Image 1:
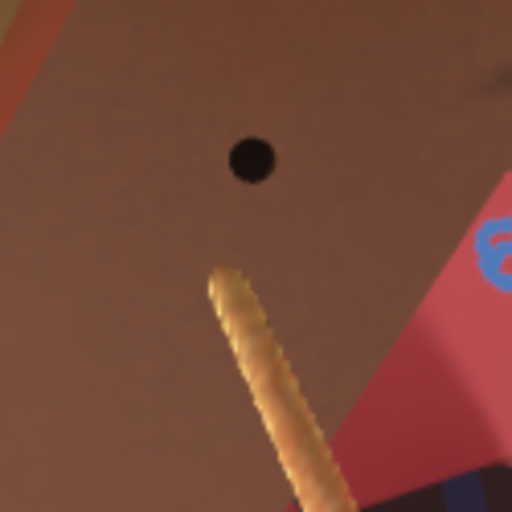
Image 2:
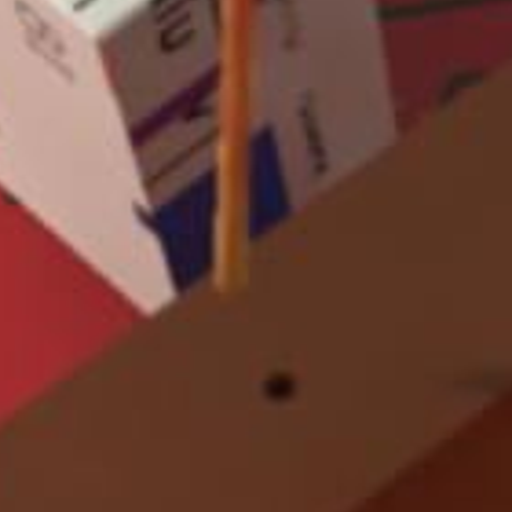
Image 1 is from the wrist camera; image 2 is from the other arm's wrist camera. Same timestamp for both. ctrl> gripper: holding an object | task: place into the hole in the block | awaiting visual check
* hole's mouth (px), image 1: x=252, y=160
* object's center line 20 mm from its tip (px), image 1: x=306, y=456
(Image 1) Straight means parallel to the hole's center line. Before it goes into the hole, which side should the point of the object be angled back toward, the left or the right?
It should be angled back toward the right.
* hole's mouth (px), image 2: x=280, y=386
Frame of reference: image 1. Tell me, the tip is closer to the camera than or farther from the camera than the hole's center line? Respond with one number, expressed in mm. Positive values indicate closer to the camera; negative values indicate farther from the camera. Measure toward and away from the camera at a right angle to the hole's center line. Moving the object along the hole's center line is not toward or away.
-1.1
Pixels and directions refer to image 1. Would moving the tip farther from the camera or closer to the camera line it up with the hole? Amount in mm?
closer, 1.1 mm
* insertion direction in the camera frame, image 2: [0.02, 0.56, 0.83]
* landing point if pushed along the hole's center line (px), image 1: x=222, y=180
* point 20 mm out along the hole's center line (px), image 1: x=250, y=313
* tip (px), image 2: x=230, y=300
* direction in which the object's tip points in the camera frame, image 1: [-0.18, -0.46, 0.87]
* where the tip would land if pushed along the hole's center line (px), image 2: x=255, y=393
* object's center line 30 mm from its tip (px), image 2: x=239, y=42
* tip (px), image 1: x=218, y=265
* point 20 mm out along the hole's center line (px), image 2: x=238, y=222
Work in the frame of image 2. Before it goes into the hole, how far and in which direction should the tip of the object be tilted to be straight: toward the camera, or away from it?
6° toward the camera
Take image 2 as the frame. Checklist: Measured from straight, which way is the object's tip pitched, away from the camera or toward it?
The tip is pitched 6° away from the camera.
